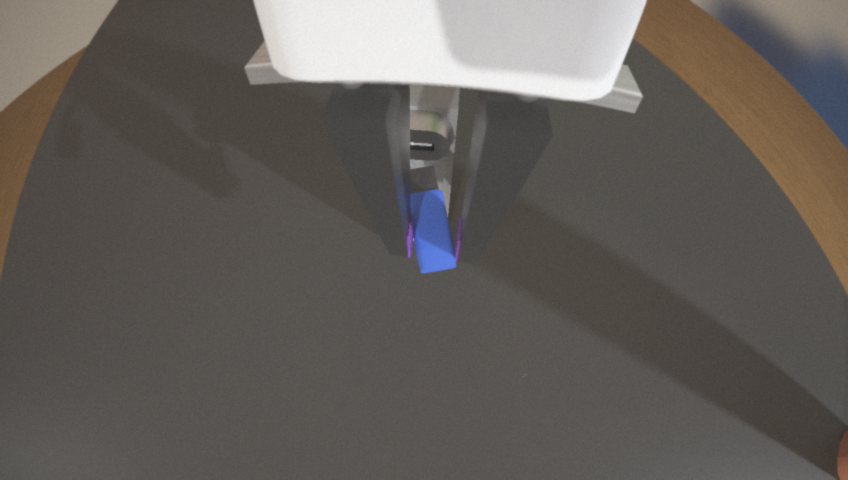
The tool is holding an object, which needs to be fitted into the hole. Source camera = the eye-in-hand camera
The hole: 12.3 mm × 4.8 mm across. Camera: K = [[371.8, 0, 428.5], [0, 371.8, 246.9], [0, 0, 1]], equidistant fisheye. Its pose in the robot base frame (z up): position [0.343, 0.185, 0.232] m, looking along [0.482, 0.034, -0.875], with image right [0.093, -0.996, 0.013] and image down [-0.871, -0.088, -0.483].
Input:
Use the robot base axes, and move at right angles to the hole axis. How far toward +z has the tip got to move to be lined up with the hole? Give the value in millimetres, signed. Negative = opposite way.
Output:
-0.3

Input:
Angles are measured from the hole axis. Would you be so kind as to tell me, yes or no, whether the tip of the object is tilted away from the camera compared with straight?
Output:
No

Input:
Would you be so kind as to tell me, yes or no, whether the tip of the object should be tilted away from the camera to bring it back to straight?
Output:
Yes

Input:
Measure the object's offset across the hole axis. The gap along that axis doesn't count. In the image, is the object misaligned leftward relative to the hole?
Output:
No

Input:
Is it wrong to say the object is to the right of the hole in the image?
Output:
No

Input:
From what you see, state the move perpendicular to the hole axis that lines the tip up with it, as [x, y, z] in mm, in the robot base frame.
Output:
[0.0, 1.1, -0.3]

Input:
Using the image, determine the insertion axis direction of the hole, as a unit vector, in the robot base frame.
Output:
[1.00, 0.00, 0.00]

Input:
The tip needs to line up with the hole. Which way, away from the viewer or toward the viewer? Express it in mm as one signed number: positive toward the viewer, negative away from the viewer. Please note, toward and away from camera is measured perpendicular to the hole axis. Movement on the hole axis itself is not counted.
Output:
-0.4

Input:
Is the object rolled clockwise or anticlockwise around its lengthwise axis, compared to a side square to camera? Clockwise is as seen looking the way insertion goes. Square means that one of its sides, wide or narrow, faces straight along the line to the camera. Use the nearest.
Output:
clockwise

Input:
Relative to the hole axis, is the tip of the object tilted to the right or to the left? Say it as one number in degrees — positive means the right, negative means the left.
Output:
-17

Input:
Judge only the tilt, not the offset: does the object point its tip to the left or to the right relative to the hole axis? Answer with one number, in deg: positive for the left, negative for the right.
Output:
17
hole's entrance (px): (421, 146)
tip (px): (419, 169)
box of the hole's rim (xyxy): [407, 142, 434, 151]
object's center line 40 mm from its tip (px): (436, 259)
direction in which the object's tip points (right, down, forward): [-0.17, -0.95, 0.27]
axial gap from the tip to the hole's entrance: 14.1 mm
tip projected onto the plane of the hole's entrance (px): (423, 146)
